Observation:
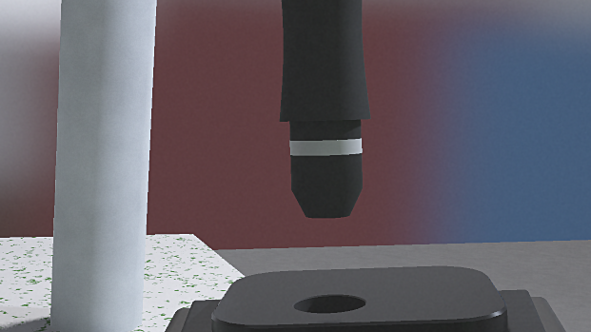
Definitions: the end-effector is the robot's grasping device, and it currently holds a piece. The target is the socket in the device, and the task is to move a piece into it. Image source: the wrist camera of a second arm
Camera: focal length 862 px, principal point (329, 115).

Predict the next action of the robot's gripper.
Move the piece 1.4 mm away from the camera. Then slide it straight in.

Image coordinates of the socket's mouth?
(329, 303)

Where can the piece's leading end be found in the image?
(327, 215)

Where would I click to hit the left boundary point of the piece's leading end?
(305, 216)

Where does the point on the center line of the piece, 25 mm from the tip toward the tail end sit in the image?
(322, 41)

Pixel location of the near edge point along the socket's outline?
(329, 312)

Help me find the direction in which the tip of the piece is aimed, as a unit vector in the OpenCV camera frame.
[0.03, 1.00, 0.00]

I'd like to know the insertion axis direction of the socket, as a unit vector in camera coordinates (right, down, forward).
[0.04, 1.00, 0.03]

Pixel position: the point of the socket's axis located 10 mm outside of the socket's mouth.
(326, 235)

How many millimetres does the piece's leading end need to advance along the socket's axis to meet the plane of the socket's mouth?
13.1 mm

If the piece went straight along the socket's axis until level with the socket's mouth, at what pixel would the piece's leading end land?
(331, 305)
